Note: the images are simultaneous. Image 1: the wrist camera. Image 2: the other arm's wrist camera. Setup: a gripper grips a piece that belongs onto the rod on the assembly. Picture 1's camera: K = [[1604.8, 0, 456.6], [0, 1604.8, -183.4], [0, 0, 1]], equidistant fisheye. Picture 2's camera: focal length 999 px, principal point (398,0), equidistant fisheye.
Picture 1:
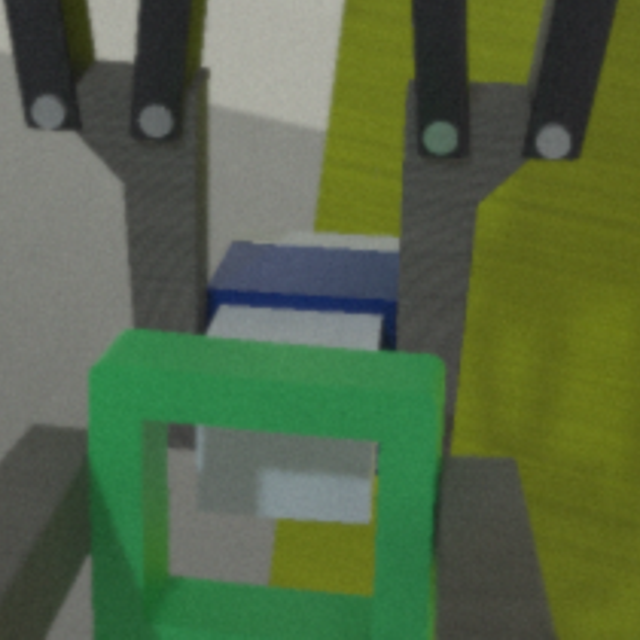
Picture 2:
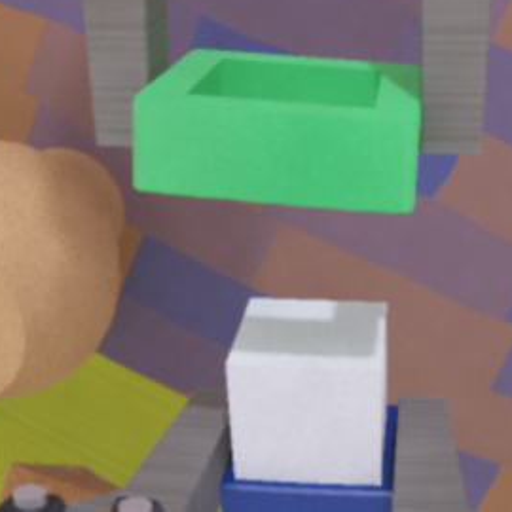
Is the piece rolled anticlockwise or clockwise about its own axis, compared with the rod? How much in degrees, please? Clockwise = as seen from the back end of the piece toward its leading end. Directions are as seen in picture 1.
0 degrees
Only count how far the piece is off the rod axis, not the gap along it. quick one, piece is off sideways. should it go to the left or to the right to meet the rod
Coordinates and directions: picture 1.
to the left
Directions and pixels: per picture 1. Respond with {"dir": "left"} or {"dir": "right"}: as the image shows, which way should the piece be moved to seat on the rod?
{"dir": "left"}
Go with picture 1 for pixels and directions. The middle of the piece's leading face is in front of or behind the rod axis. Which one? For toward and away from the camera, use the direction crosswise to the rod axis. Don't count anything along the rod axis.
in front
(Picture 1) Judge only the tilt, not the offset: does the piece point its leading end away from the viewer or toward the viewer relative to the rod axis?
toward
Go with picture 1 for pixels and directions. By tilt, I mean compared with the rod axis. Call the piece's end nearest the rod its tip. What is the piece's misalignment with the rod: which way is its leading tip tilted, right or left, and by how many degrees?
Right, 3 degrees
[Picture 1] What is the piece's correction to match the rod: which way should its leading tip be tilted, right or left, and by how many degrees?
Left, 3 degrees
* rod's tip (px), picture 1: (283,439)
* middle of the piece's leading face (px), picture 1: (276,491)
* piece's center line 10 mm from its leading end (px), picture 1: (261,527)
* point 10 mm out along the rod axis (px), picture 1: (275,466)
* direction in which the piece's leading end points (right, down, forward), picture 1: [0.06, 0.00, 1.00]
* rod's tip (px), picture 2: (311,332)
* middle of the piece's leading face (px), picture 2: (287,163)
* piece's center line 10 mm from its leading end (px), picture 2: (290,97)
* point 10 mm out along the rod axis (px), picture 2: (309,277)
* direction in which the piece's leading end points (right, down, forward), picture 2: [-0.07, 0.99, 0.13]
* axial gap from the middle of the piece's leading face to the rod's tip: 31 mm
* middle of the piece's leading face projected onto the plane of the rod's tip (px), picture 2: (293,347)
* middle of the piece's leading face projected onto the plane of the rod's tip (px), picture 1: (300,402)
